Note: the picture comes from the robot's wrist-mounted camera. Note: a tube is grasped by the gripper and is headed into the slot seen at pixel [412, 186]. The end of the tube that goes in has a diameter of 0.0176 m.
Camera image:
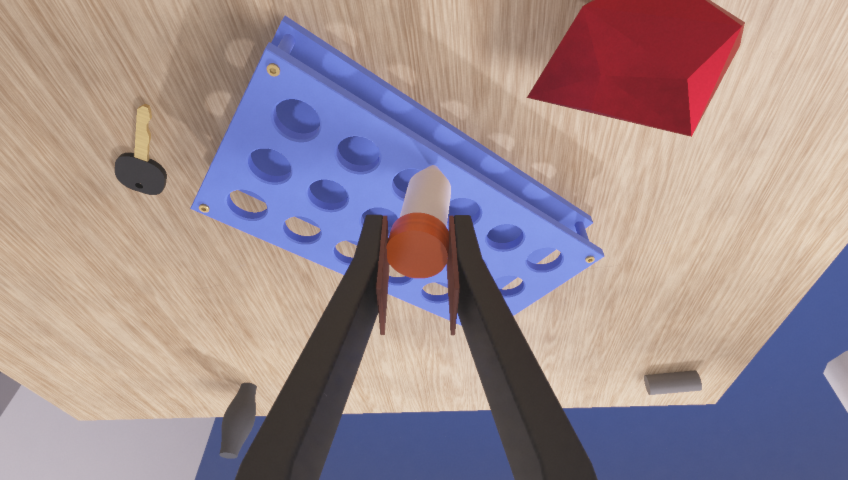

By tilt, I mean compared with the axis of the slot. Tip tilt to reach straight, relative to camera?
7.4° toward the camera.
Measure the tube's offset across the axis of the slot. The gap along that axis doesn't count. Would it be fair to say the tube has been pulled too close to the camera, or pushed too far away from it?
pulled
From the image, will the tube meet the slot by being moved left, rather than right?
Yes
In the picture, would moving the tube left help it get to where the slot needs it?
Yes
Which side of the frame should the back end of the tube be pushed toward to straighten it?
Right
